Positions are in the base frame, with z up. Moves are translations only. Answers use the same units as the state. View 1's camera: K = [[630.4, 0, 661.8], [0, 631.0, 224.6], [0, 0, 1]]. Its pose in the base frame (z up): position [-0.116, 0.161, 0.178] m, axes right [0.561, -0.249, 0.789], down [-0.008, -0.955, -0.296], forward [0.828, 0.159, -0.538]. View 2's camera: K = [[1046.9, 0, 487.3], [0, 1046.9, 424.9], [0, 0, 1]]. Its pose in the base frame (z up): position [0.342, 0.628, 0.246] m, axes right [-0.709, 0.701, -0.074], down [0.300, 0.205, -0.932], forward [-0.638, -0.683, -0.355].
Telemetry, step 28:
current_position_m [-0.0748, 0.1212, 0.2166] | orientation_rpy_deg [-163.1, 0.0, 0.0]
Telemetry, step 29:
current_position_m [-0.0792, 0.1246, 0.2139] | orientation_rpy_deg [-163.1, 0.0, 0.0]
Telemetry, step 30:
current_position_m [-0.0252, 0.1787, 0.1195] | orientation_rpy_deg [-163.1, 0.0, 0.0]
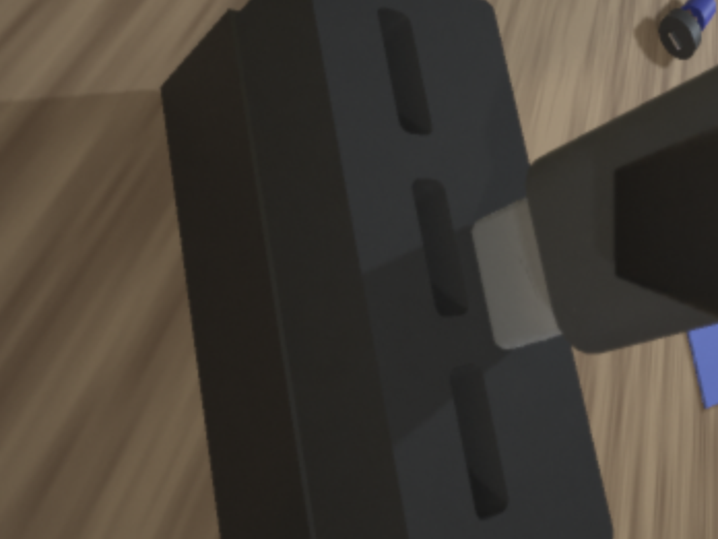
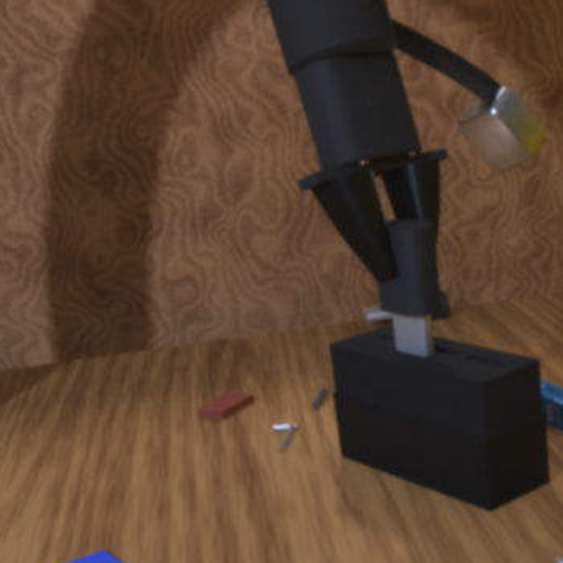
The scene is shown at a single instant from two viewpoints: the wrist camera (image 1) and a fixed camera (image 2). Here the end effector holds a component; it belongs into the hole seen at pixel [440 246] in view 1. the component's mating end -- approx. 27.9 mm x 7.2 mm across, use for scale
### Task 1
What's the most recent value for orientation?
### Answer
[-163.1, 0.0, 0.0]
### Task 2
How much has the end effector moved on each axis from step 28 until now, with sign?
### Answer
[0.0496, 0.0575, -0.0971]
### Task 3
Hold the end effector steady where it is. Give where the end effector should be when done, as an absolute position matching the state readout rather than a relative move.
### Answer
[-0.0252, 0.1787, 0.1195]
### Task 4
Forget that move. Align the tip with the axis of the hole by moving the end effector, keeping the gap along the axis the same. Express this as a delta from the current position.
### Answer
[-0.0117, 0.0088, 0.0000]
